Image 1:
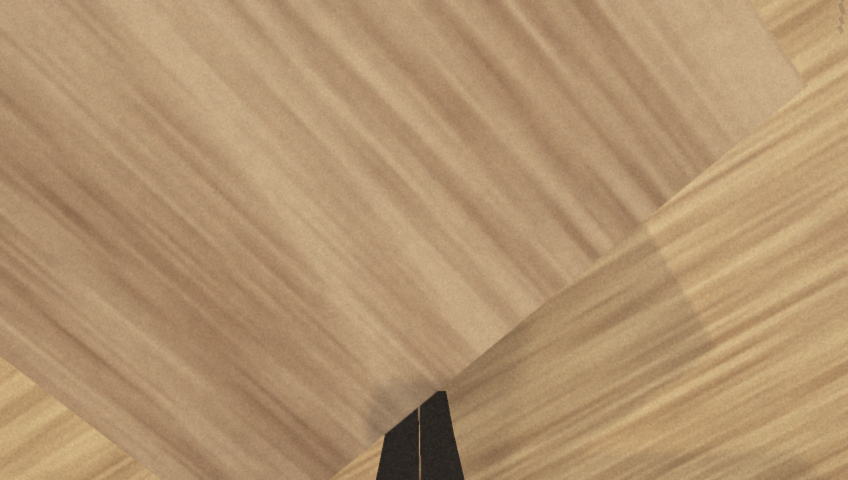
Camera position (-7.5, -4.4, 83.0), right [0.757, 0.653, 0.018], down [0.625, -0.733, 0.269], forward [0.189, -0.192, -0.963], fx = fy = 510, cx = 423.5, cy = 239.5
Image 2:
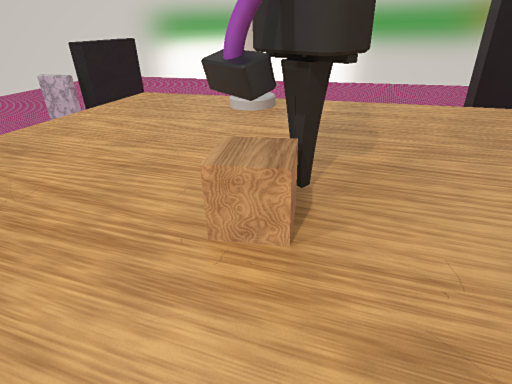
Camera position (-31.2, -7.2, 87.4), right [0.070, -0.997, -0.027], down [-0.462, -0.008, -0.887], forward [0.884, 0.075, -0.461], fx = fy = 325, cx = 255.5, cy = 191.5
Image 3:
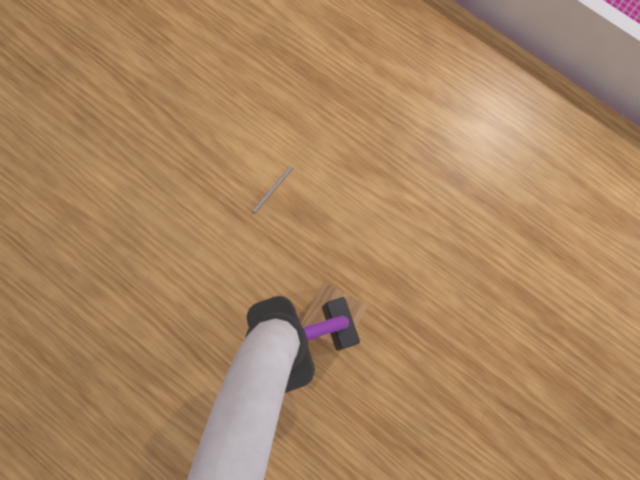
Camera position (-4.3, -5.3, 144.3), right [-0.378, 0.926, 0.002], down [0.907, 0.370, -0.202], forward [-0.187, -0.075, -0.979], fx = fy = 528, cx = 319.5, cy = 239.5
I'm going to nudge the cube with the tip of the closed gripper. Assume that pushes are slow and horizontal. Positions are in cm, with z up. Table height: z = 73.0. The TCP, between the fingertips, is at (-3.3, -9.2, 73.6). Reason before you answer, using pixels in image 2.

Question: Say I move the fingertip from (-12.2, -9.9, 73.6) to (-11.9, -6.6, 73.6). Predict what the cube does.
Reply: Center of mass: (254, 187)
Path: (318, 241) to (272, 237)
Looking along the push, its line passes 3.0 cm left of the center of mass.
Pushing on the left turns it clockwise.
Answer: It slides, and turns clockwise by about 25° (seen from above).
